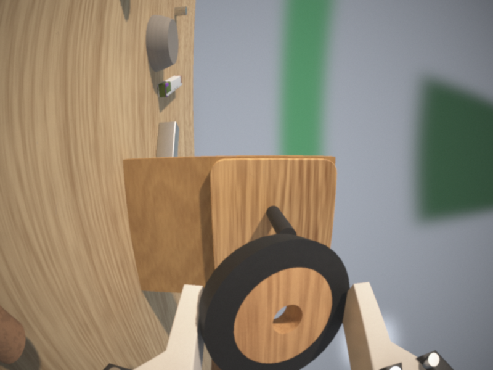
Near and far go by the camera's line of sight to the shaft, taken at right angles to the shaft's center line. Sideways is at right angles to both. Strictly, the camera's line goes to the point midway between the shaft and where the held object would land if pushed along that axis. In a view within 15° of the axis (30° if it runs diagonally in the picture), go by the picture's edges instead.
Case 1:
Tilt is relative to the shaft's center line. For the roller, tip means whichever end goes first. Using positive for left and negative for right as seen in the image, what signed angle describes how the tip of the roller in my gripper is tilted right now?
20°
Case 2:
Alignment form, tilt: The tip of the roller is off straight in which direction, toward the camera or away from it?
The tip is off straight by 3° away from the camera.
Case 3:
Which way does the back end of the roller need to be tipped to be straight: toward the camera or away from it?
The back end needs to be tipped away from the camera.
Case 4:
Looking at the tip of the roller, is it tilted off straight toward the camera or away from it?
Away
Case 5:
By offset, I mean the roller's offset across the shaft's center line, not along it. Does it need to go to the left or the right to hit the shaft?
right
